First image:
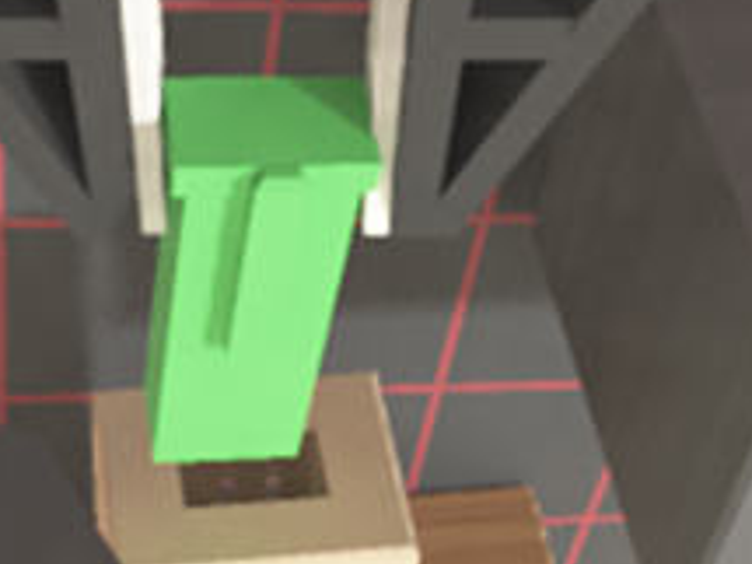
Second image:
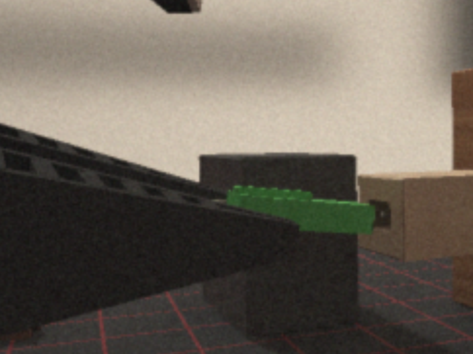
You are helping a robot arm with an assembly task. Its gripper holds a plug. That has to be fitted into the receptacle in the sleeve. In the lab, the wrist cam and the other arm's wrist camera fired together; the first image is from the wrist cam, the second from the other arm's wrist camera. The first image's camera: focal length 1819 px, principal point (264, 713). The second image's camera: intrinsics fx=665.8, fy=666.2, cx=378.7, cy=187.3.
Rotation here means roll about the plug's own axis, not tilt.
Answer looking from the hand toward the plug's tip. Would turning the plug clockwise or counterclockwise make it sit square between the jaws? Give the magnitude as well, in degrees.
Clockwise, 8.1°
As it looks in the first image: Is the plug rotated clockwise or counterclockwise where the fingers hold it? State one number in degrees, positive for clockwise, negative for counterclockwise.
-8.1
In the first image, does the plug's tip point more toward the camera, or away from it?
Away
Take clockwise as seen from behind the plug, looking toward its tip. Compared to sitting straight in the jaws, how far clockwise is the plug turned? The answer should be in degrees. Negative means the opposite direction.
-8.1
